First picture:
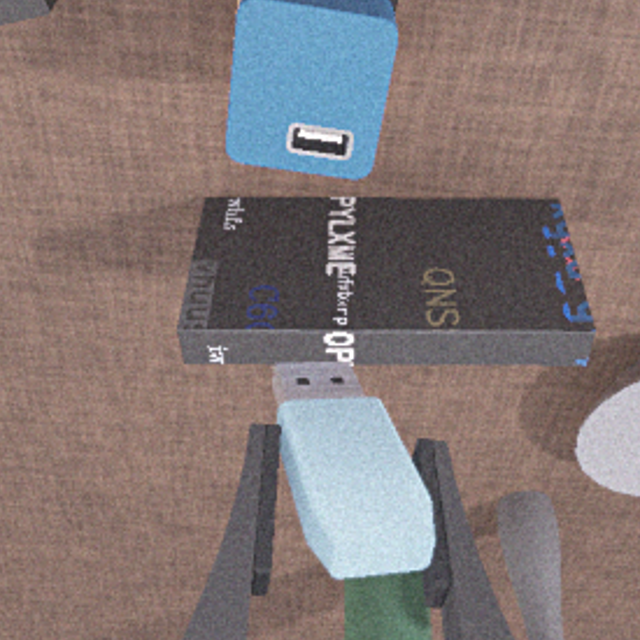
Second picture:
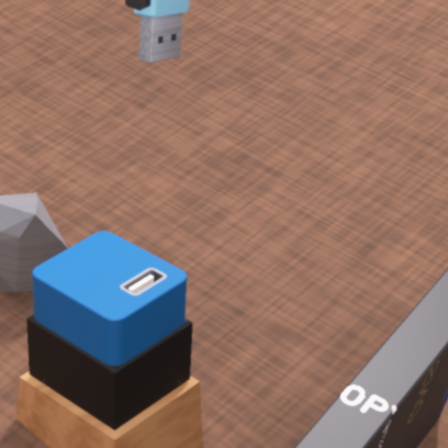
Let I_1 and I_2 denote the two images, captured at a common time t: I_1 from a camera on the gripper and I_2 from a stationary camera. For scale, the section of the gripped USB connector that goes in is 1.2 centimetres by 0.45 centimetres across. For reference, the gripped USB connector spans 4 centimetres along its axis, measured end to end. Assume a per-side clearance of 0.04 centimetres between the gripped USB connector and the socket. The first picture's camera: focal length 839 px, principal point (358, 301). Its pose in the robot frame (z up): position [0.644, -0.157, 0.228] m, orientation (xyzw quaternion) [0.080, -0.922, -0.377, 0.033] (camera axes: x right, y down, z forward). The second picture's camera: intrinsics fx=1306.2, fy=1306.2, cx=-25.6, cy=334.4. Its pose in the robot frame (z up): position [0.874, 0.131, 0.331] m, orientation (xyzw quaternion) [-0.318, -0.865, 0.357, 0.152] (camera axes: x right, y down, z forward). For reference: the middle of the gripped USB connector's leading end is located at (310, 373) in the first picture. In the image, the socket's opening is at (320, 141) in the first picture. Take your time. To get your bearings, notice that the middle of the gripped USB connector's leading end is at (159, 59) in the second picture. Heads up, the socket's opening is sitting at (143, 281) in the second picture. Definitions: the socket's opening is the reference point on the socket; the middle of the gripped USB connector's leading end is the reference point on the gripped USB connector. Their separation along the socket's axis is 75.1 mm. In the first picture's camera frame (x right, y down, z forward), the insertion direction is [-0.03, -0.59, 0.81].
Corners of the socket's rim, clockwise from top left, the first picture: (293, 127), (349, 135), (346, 156), (290, 148)
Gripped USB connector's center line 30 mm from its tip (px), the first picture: (361, 500)
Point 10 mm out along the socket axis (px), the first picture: (319, 161)
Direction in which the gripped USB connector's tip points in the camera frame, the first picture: [-0.26, -0.46, 0.85]
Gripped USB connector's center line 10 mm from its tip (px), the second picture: (161, 20)
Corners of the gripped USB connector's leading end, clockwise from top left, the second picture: (138, 60), (167, 54), (180, 57), (150, 63)
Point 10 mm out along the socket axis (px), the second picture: (144, 254)
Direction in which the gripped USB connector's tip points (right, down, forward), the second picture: [0.01, 0.92, 0.39]
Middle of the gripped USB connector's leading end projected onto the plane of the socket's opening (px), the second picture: (153, 287)
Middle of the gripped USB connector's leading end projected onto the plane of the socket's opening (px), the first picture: (317, 158)

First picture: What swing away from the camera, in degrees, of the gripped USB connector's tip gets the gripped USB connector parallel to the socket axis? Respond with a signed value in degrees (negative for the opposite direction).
-8

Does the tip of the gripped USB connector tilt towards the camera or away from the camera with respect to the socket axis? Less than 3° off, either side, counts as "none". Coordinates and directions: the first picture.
Away

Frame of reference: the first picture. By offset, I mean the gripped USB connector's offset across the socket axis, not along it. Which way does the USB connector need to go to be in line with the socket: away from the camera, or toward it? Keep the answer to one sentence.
It needs to go toward the camera.

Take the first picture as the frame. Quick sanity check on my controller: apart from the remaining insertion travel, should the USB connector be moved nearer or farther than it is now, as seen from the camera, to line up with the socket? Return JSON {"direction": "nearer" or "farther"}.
{"direction": "nearer"}

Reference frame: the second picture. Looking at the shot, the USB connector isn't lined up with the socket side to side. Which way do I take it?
Left
